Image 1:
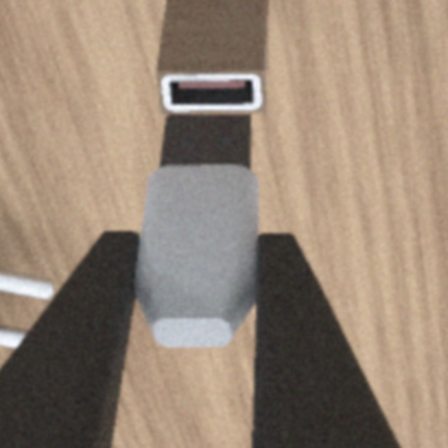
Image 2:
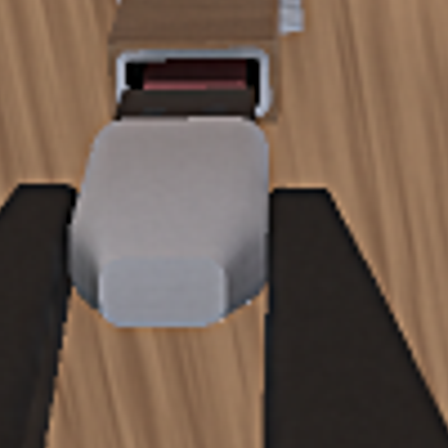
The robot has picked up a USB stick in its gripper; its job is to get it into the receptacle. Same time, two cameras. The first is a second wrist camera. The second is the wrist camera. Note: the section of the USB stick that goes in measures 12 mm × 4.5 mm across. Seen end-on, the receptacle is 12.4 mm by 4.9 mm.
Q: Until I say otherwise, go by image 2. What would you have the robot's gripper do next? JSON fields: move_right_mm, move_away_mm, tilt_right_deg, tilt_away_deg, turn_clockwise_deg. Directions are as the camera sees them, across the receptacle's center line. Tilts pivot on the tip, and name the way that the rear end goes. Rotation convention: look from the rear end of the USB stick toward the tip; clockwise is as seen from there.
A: {"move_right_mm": 0.0, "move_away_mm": -0.1, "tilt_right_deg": 0, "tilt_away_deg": 0, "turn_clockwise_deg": 0}
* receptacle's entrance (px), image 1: (211,92)
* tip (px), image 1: (209,124)
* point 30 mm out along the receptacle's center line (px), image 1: (199,251)
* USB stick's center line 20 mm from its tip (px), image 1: (200,232)
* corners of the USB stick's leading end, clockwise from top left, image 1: (165,113), (251,112), (252,136), (168,137)
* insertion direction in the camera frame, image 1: [0.03, -0.61, 0.79]
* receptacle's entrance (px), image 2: (193,83)
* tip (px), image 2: (188,111)
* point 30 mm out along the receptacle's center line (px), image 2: (172,218)
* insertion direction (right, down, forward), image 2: [0.03, -0.22, 0.98]
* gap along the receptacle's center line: 7.0 mm
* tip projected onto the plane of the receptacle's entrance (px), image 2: (193,84)
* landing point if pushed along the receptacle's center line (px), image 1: (211,91)
